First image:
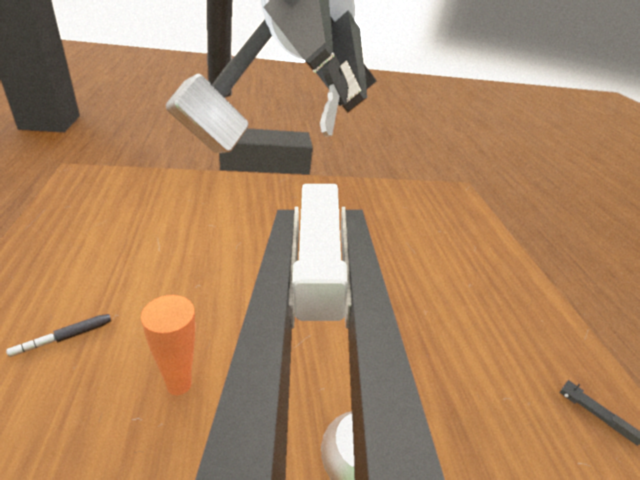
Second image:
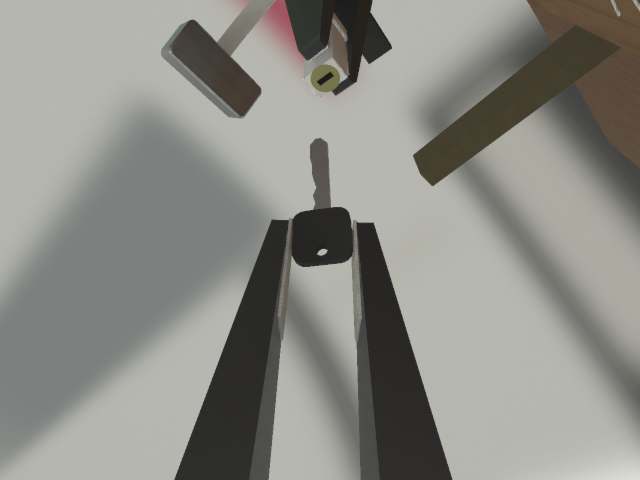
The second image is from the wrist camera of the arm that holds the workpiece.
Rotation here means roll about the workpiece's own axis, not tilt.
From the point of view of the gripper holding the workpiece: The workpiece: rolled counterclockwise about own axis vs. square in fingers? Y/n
Yes
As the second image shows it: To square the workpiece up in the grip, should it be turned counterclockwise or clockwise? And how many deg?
Clockwise, 12 degrees
